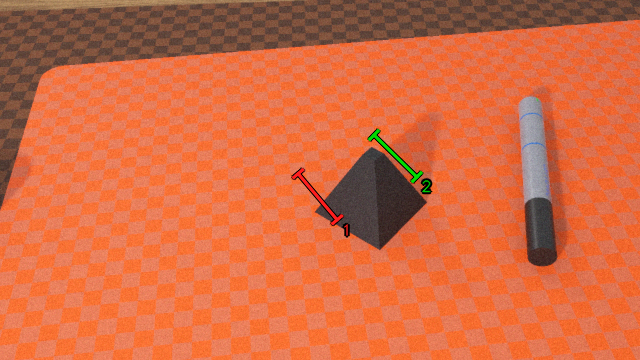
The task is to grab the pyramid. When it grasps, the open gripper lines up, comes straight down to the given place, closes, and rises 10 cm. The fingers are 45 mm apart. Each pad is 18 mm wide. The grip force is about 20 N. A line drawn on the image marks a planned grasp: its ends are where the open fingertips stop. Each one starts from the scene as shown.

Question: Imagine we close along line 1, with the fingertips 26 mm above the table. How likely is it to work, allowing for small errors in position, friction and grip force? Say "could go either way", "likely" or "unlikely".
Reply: unlikely

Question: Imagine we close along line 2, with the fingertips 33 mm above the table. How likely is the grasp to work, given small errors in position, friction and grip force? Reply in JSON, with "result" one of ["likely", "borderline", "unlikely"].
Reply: {"result": "unlikely"}

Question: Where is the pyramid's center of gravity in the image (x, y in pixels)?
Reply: (371, 192)
